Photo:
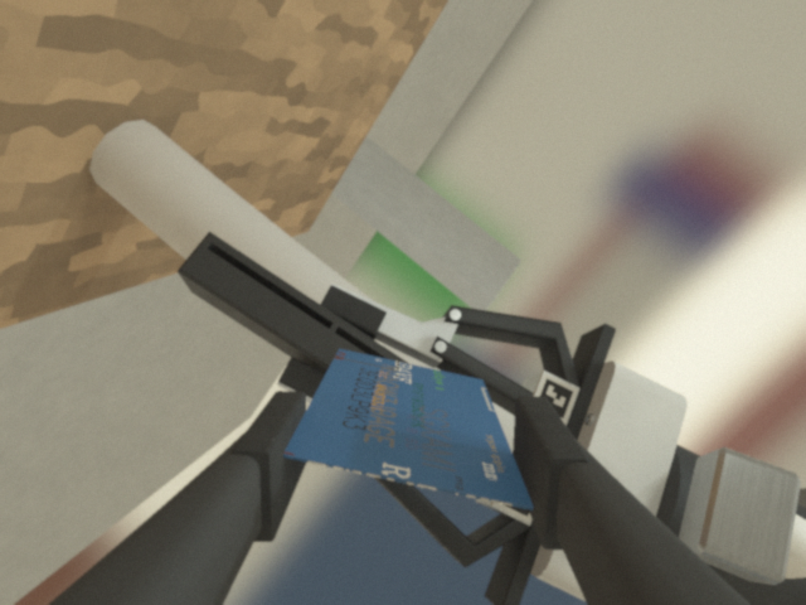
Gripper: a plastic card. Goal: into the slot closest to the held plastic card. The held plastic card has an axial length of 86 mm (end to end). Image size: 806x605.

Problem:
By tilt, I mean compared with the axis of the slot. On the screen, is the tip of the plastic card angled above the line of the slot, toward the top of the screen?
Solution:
Yes
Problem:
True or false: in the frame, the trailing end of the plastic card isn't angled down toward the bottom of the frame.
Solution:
False
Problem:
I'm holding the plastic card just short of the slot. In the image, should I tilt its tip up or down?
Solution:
Down
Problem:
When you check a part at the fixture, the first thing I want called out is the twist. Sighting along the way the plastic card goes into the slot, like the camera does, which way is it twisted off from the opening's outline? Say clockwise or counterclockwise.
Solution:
counterclockwise
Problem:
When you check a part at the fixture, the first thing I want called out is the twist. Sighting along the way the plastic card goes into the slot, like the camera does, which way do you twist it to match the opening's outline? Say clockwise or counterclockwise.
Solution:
clockwise
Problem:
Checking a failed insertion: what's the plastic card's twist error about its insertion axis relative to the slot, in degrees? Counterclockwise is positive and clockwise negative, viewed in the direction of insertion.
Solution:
22°
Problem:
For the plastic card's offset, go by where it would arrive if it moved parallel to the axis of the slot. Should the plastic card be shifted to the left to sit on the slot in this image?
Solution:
Yes
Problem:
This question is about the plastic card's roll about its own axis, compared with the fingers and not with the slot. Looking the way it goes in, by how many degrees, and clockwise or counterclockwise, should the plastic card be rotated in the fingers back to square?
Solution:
It should be rotated 11° counterclockwise back to square.
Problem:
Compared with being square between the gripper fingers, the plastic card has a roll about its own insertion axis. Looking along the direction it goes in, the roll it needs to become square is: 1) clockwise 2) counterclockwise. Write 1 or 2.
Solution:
2
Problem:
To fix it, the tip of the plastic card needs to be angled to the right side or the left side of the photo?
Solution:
It needs to be angled to the left side.
